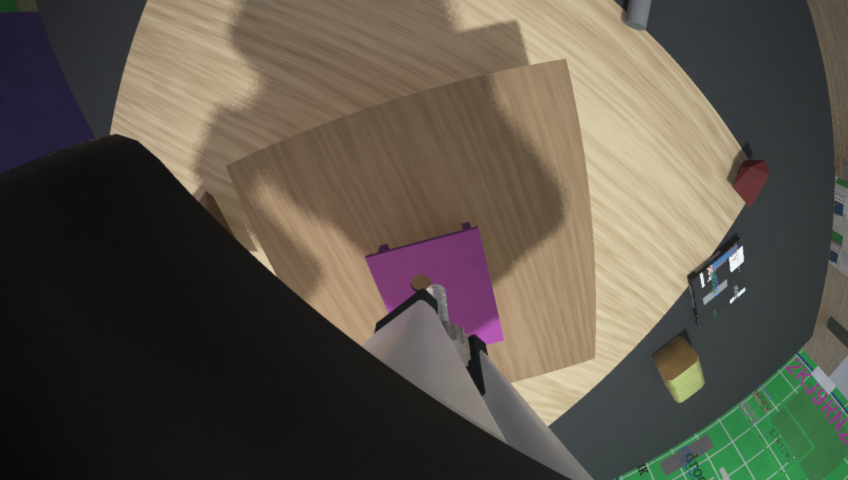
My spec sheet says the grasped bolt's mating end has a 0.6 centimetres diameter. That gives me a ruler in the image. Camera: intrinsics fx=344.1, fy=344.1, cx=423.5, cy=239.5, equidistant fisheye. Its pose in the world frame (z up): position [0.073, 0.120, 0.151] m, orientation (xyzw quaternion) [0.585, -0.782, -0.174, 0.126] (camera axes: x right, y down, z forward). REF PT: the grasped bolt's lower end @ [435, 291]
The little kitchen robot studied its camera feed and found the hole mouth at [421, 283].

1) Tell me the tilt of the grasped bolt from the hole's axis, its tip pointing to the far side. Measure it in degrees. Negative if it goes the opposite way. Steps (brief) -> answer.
If it were straight, the grasped bolt would be seen about 33° from end-on
It's seen about 36° from end-on
Its back end leans 36 - 33 = 3° to the far side, so its tip points to the near side
Answer: -3
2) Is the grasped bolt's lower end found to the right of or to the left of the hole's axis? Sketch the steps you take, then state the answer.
Tip at [435, 291], hole at [421, 283]
Gap along the axis ≈ 13.1 mm
Pushed straight in, it lands at [434, 269]
Its miss has a component of 13.7 px right
Scale that way ≈ 2.96 px/mm
Offset = 13.7 / 2.96 = 4.6 mm
Answer: Right
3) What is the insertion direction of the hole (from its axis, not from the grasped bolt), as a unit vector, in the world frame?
[0.00, 0.00, -1.00]
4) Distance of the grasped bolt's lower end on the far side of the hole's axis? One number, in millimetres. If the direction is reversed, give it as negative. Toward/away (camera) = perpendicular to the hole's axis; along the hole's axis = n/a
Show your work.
Tip at [435, 291], hole at [421, 283]
Gap along the axis ≈ 13.1 mm
Pushed straight in, it lands at [434, 269]
Its miss has a component of 13.9 px to the near side
Scale that way ≈ 2.53 px/mm
Offset = 13.9 / 2.53 = 5.5 mm
Answer: -5.5
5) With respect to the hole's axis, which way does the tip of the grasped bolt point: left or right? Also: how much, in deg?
Left, 1°
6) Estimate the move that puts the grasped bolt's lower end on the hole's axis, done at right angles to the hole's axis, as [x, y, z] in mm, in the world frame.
[-4.0, 6.0, 0.0]
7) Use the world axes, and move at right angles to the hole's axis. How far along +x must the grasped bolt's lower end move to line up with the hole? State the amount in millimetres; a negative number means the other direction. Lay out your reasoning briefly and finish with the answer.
Move right ≈ -4.6 mm, along [-0.27, -0.96, 0.00]
Move to the far side ≈ 5.5 mm, along [-0.96, 0.27, 0.00]
x: -4.6 × -0.27 + 5.5 × -0.96 = -4.0 mm
Answer: -4.0
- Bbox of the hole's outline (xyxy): [410, 274, 431, 292]
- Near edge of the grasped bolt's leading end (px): [435, 283]
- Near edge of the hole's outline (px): [421, 274]
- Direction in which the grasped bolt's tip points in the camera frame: [-0.01, -0.45, 0.89]
